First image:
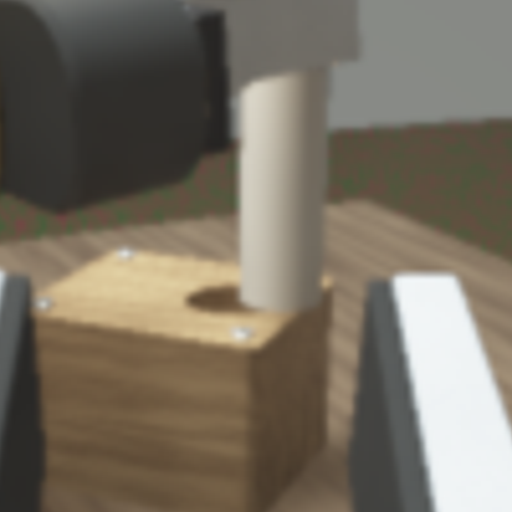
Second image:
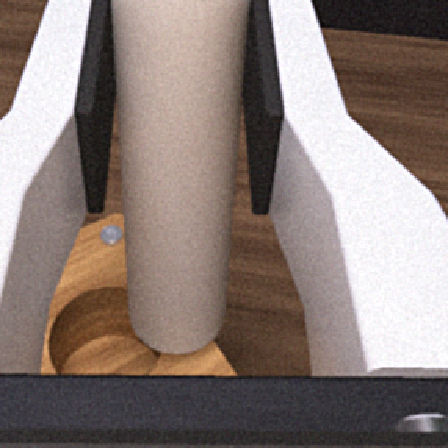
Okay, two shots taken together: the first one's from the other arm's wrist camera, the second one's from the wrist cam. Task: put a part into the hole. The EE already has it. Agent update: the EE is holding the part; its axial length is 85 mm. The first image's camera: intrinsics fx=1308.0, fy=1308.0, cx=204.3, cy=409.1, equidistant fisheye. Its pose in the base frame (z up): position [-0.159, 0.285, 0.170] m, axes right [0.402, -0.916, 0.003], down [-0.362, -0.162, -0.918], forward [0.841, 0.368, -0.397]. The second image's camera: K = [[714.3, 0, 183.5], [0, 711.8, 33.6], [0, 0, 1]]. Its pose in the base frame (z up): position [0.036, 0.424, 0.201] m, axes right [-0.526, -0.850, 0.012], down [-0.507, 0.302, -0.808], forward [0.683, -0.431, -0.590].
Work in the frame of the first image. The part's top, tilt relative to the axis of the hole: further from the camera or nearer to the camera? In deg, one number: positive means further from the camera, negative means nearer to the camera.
0

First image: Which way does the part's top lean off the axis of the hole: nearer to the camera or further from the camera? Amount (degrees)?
0 degrees

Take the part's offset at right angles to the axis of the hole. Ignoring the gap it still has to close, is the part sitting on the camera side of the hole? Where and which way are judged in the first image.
Yes

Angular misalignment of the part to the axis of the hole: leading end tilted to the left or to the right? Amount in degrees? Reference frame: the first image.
0 degrees

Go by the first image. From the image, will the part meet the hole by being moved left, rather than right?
Yes

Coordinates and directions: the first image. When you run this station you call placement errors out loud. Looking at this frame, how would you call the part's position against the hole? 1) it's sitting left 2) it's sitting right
2
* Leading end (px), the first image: (281, 297)
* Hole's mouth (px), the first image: (231, 299)
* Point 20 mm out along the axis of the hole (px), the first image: (232, 216)
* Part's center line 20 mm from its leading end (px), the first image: (283, 211)
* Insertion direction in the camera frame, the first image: [0.00, 0.92, 0.40]
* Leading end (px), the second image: (177, 308)
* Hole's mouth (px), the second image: (106, 337)
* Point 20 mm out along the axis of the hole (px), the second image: (100, 273)
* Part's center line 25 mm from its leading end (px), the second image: (178, 224)
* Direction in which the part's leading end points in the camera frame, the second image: [-0.01, 0.81, 0.59]
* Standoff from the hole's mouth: 3.5 mm
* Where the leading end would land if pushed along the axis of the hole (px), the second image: (176, 318)
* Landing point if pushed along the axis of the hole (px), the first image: (280, 312)
